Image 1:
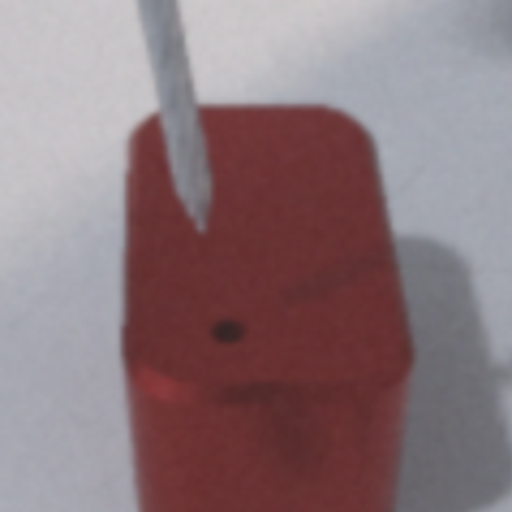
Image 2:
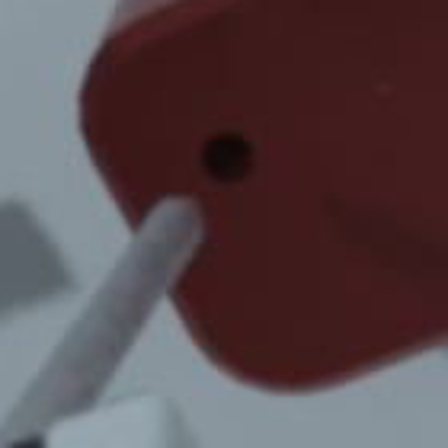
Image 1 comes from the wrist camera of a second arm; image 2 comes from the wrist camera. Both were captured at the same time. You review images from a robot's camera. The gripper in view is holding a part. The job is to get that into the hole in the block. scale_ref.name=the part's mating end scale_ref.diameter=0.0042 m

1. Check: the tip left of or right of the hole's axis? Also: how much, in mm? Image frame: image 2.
left, 1.7 mm
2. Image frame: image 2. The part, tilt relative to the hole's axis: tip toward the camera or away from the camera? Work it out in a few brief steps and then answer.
If it were straight, the part would be seen about 25° from end-on
It's seen about 20° from end-on
Its back end leans 25 - 20 = 5° toward the camera, so its tip points away from the camera
=> away
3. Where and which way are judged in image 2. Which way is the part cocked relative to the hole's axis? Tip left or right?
right
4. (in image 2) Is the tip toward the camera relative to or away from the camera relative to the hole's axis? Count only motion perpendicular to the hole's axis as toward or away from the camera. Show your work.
Image 2: tip at (192, 201), hole at (227, 158)
Image 1: tip at (203, 231), hole at (228, 331)
Let g be the gap along the axis, d the offset away from image 2's camera, and s the offset to the right in image 2
s ≈ -1.7 mm
In image 2 it looks 4.0 mm out along the axis: 0.4 g + 0.92 d + 0.01 s = 4.0
In image 1 it looks 11.8 mm out along the axis: 0.76 g - 0.44 d + 0.48 s = 11.8
Solving: g = 15.3 mm, d = -2.3 mm
=> toward
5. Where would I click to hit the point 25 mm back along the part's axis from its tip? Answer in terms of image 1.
(164, 35)
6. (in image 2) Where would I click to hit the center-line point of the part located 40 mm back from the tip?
(71, 381)
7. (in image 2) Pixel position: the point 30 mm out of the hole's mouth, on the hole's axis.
(180, 314)
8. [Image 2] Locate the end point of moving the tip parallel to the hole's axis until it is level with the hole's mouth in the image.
(215, 128)
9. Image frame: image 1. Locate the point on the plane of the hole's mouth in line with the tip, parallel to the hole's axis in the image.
(206, 330)
